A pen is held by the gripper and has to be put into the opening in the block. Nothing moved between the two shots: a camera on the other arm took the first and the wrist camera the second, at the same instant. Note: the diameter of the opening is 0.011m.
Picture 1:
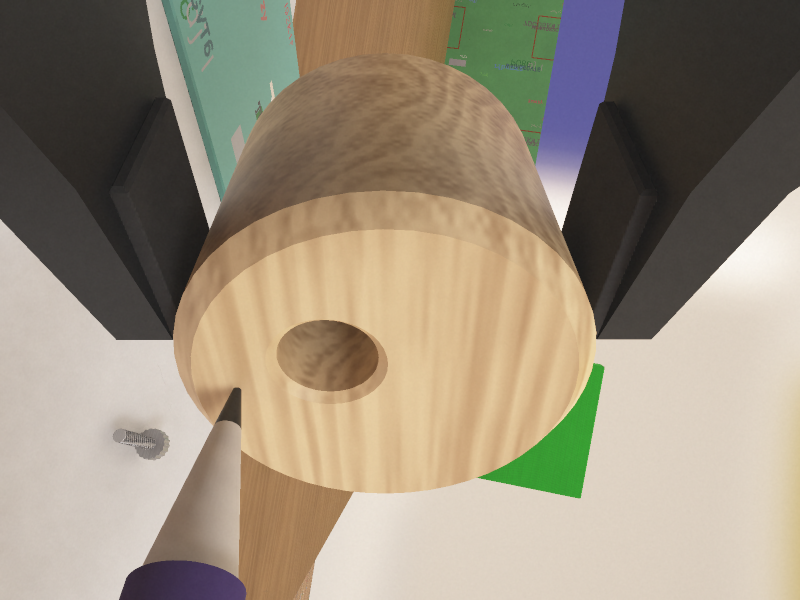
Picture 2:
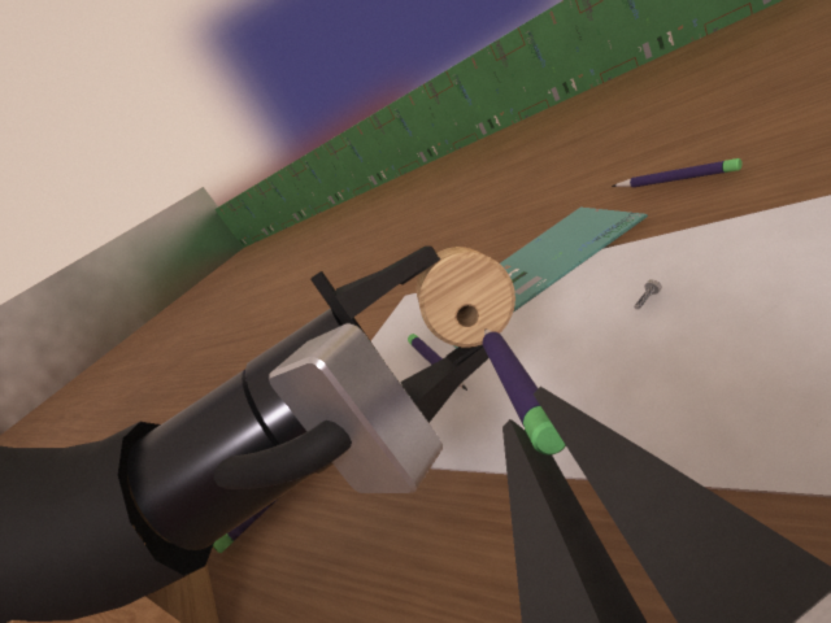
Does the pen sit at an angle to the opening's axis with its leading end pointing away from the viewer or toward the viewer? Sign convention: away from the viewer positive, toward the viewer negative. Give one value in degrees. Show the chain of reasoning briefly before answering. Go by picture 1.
If it were straight, the pen would be seen about 50° from end-on
It's seen about 48° from end-on
Its tail end leans 50 - 48 = 2° toward the viewer, so its leading end points away from the viewer
So: 2

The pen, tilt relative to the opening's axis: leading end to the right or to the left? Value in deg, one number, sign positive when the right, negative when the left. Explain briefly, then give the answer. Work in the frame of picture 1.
Leading end at (237, 390)
10 mm back along its center line: (217, 466)
If it were straight, that would be at (217, 468)
The difference has a component of 0.6 px to the right
At about 10.55 px/mm, that's 0.6 / 10.55 = 0.1 mm
Its tail end leans asin(0.1 / 10) = 1° that way, so its leading end points to the left
So: -1

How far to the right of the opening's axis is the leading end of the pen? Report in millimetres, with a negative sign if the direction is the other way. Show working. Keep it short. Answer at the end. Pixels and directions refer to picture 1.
Leading end at (237, 390), opening at (327, 364)
Gap along the axis ≈ 0.2 mm
Pushed straight in, it lands at (237, 389)
Its miss has a component of 83.5 px to the left
Scale that way ≈ 9.32 px/mm
Offset = 83.5 / 9.32 = 9.0 mm
So: -9.0

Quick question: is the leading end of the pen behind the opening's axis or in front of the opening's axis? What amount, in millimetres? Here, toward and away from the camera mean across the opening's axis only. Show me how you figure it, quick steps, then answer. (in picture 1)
Picture 1: leading end at (237, 390), opening at (327, 364)
Picture 2: leading end at (485, 329), opening at (468, 316)
Let g be the gap along the axis, d the offset away from picture 1's camera, and s the offset to the right in picture 1
s ≈ -9.0 mm
In picture 1 it looks 3.8 mm out along the axis: 0.73 g + 0.68 d + 0.07 s = 3.8
In picture 2 it looks 3.7 mm across the axis (right is positive): 0.97 d + 0.26 s = 3.7
Solving: g = 0.3 mm, d = 6.2 mm
So: behind, 6.2 mm

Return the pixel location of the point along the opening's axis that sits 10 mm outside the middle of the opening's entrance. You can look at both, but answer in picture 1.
(318, 442)

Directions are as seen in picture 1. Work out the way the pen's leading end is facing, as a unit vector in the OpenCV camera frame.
[-0.03, -0.62, 0.78]

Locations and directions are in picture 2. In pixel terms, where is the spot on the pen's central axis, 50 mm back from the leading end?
(505, 362)

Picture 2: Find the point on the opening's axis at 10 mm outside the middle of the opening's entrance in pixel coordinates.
(471, 321)

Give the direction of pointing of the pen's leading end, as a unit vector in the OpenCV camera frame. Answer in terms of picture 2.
[0.00, -0.21, 0.98]

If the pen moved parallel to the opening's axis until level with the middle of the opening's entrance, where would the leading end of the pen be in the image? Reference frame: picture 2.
(485, 329)

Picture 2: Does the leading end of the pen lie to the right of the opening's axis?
yes

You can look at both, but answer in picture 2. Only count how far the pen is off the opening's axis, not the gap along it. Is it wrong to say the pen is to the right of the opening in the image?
No

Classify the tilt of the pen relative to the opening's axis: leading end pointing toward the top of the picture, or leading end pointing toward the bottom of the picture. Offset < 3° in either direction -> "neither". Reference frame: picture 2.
neither
